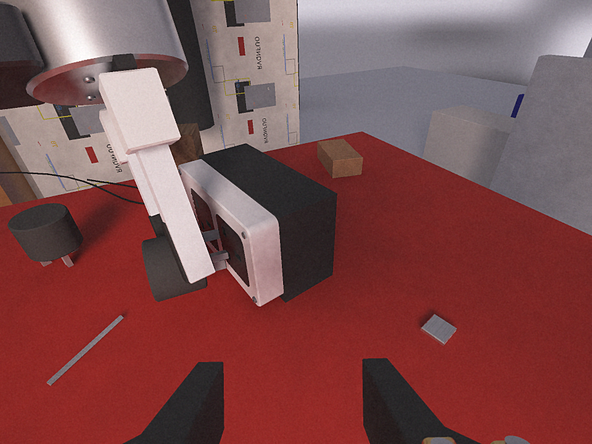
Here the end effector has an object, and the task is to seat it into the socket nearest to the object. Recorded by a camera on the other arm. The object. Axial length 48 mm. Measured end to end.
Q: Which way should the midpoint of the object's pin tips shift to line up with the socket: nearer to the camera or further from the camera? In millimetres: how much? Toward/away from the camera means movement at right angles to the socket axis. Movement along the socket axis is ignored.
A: Can't tell exactly from this view: probably between 2.0 mm nearer and 9.0 mm further. I'd look again from closer, or from another side.

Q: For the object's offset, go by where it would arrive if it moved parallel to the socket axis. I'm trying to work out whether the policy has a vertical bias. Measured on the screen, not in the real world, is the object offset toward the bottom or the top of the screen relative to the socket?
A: Top

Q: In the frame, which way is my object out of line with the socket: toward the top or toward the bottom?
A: top

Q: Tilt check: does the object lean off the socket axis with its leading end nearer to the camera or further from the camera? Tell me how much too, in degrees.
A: nearer, 6°

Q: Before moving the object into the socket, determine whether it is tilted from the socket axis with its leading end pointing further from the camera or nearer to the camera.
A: nearer

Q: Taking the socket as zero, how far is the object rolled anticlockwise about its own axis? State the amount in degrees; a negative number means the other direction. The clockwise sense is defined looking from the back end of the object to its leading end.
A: 23

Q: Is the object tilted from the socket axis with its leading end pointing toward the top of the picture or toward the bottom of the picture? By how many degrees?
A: down, 10°

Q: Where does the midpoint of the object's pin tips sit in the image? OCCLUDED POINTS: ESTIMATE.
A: x=225, y=251

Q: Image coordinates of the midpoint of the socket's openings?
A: x=232, y=250

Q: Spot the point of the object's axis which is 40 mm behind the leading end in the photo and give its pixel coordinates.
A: x=162, y=267

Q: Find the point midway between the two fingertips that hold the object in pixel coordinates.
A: x=188, y=265

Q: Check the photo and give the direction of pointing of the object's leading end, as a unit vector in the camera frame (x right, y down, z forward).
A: [0.90, -0.22, 0.38]

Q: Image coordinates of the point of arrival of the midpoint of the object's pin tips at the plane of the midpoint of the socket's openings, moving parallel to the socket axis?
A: x=232, y=248

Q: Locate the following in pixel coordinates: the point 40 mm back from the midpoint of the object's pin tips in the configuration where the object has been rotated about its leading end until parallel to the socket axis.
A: x=165, y=277
